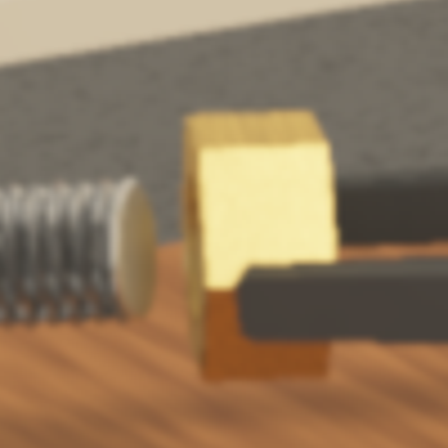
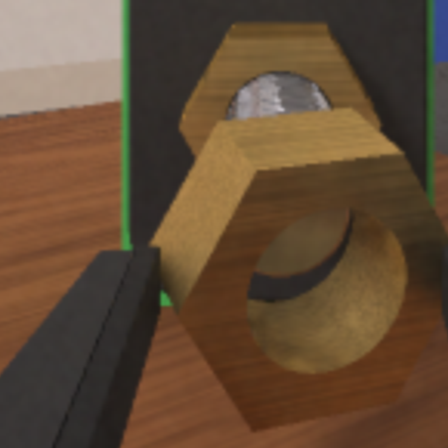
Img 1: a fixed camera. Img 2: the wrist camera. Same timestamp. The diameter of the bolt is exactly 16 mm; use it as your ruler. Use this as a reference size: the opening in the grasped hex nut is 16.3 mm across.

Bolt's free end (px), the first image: (139, 250)
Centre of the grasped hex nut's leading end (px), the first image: (193, 248)
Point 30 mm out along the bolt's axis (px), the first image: (412, 237)
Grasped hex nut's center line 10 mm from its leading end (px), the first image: (286, 244)
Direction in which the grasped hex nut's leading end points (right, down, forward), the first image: [-0.98, 0.04, -0.20]
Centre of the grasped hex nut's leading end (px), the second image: (282, 228)
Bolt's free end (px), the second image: (282, 209)
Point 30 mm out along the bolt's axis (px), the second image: (284, 329)
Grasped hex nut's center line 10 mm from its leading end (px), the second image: (315, 273)
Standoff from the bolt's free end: 6 mm
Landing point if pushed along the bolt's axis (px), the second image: (282, 210)
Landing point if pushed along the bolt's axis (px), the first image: (139, 250)

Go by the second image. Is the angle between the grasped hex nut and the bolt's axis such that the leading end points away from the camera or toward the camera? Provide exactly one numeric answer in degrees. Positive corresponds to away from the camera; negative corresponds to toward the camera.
-7

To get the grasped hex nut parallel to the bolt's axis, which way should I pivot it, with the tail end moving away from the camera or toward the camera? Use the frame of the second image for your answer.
Toward

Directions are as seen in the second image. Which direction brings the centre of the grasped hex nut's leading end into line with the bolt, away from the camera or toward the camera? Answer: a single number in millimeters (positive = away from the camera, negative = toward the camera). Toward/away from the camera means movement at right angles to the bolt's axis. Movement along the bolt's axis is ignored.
0

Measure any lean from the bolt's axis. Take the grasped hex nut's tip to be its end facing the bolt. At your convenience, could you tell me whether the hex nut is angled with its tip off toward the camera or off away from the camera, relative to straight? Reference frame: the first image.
Toward
